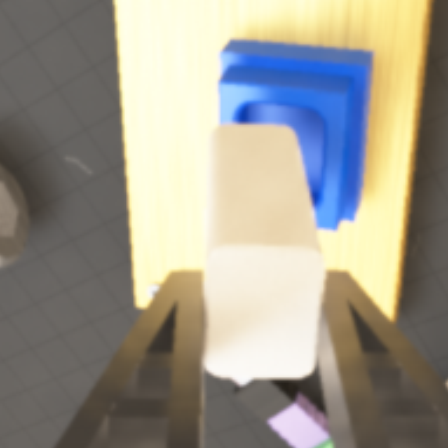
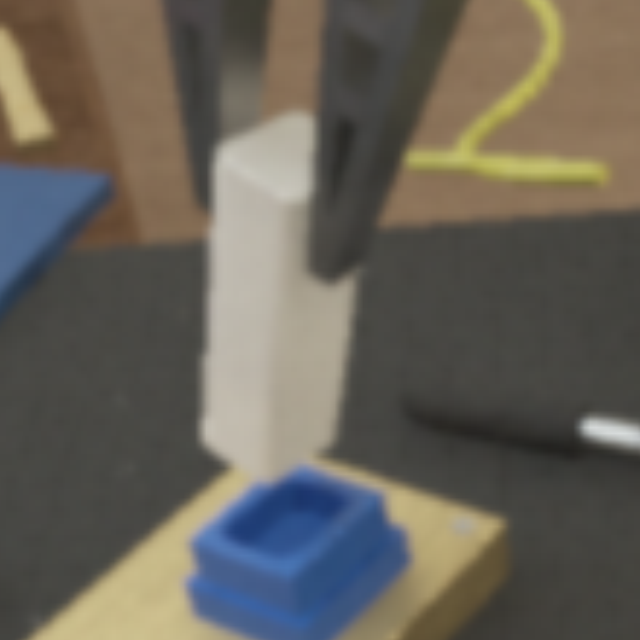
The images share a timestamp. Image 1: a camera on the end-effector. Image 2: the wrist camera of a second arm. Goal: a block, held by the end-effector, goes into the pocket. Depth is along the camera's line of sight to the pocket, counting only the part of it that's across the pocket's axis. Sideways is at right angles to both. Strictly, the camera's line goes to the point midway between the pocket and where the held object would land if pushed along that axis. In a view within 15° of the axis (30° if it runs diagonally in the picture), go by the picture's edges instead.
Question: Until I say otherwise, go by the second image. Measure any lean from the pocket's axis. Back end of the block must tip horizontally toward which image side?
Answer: Left
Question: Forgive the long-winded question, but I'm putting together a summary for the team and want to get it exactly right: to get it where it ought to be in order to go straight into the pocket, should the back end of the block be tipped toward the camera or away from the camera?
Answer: Away
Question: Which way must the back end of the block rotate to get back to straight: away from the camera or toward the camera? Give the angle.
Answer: Away from the camera, 8°
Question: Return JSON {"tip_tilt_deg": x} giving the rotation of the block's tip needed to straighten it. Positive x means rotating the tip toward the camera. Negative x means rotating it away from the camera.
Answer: {"tip_tilt_deg": 8}
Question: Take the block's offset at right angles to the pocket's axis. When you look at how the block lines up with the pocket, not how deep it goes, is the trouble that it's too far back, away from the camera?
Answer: Yes
